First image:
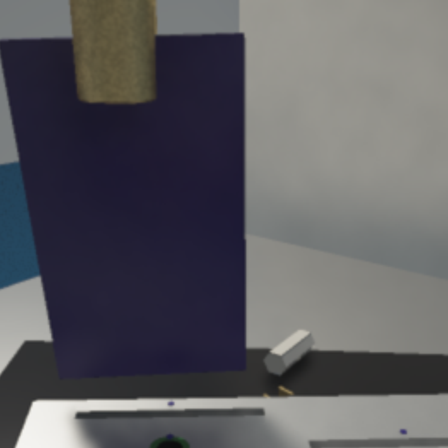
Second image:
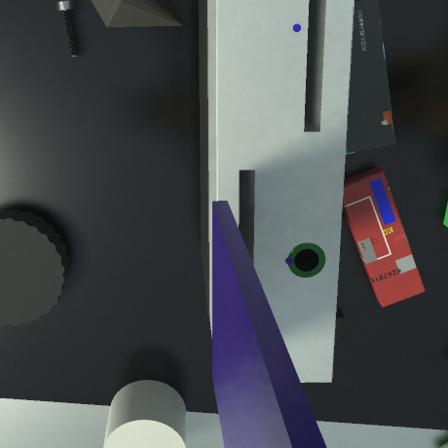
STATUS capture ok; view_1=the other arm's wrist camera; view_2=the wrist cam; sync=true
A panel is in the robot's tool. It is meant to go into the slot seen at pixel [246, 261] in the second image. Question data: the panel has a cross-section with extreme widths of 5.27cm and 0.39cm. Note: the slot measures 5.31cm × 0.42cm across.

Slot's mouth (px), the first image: (170, 413)
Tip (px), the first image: (153, 371)
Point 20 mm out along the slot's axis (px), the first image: (168, 349)
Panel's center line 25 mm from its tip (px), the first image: (146, 291)
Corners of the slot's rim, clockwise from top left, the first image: (76, 411), (263, 407), (265, 415), (74, 419)
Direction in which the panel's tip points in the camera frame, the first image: [0.02, 0.85, 0.53]
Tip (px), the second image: (219, 293)
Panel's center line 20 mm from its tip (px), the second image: (230, 340)
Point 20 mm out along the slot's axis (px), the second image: (256, 297)
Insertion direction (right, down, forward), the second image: [0.00, -0.25, 0.97]
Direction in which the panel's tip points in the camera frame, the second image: [-0.05, -0.28, 0.96]
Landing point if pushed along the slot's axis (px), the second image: (216, 277)
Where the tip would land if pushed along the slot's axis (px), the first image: (154, 398)
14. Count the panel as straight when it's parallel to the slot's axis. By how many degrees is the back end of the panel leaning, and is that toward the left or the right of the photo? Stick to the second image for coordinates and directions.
3°, toward the right.
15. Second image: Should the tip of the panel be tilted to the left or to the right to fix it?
The tip should be tilted to the right.
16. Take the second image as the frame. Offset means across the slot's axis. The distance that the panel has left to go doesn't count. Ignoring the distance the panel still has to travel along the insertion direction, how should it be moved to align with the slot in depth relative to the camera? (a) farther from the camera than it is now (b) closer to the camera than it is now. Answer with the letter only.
b
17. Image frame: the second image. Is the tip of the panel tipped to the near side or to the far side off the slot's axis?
Near side
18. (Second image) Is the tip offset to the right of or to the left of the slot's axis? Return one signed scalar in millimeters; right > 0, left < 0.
-9.0
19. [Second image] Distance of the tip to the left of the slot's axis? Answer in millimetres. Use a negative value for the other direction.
9.0
